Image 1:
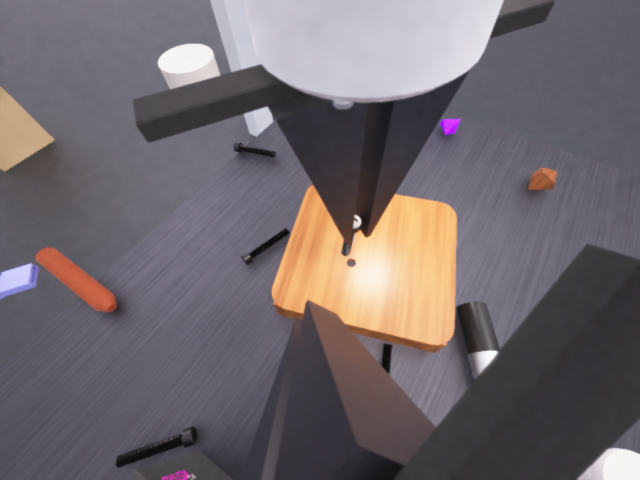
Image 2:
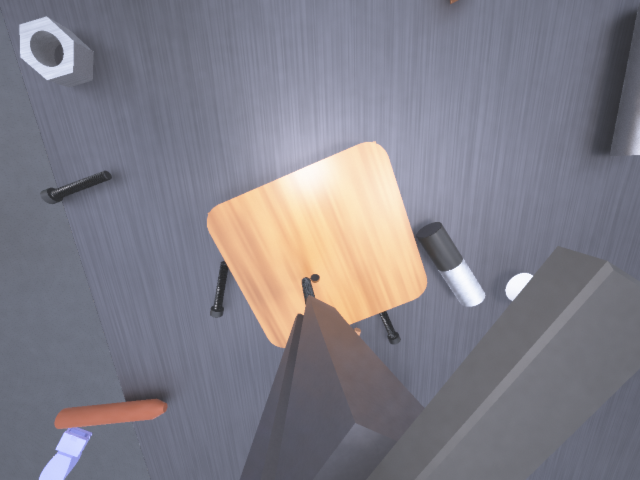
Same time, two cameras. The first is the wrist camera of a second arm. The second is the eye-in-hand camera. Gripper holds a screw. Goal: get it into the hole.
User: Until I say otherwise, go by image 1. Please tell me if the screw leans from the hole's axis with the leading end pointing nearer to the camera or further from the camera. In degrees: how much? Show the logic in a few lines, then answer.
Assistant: If it were straight, the screw would be seen about 28° from end-on
It's seen about 24° from end-on
Its back end leans 28 - 24 = 4° nearer to the camera, so its leading end points further from the camera
Final answer: further, 4°

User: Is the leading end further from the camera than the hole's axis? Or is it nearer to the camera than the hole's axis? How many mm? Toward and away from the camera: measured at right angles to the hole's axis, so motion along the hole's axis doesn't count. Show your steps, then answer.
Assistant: Image 1: leading end at (345, 252), hole at (351, 262)
Image 2: leading end at (305, 281), hole at (315, 278)
Let g be the gap along the axis, d the offset away from image 1's camera, and s the offset to the right in image 1
s ≈ -4.5 mm
In image 1 it looks 6.3 mm out along the axis: 0.45 g + 0.89 d + 0.02 s = 6.3
In image 2 it looks 1.2 mm out along the axis: 0.4 g - 0.83 d - 0.38 s = 1.2
Solving: g = 6.6 mm, d = 3.8 mm
Final answer: further, 3.8 mm
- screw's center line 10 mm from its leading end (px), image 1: (347, 246)
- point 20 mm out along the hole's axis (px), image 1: (353, 248)
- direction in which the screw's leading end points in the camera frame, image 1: [-0.02, 0.43, 0.90]
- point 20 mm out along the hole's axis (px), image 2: (316, 292)
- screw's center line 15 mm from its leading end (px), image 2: (308, 293)
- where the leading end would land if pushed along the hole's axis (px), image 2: (305, 276)
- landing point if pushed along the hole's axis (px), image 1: (345, 257)
